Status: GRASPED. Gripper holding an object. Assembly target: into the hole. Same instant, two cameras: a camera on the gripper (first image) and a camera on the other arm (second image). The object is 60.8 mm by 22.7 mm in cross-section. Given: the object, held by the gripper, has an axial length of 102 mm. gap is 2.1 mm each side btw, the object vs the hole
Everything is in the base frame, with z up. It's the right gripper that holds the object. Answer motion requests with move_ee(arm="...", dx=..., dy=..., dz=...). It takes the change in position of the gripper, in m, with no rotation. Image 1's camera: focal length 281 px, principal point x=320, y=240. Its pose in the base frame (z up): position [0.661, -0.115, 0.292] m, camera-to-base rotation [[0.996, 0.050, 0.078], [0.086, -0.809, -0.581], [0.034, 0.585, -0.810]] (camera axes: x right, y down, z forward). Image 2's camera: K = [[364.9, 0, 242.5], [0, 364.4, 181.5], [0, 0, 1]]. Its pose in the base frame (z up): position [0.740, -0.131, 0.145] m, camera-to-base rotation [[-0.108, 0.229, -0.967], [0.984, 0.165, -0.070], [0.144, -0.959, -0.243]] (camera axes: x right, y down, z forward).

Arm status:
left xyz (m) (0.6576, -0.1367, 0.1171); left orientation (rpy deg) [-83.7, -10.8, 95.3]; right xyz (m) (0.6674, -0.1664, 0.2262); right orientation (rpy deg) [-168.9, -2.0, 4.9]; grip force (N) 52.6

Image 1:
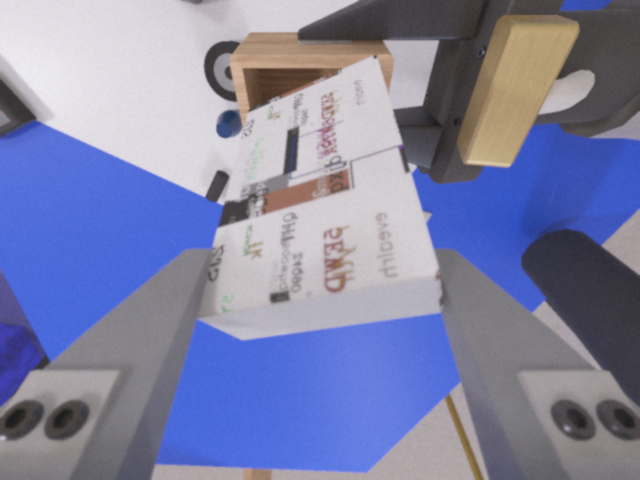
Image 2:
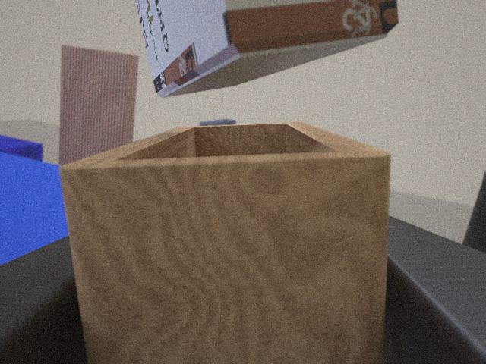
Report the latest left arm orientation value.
[-83.7, -10.8, 95.3]
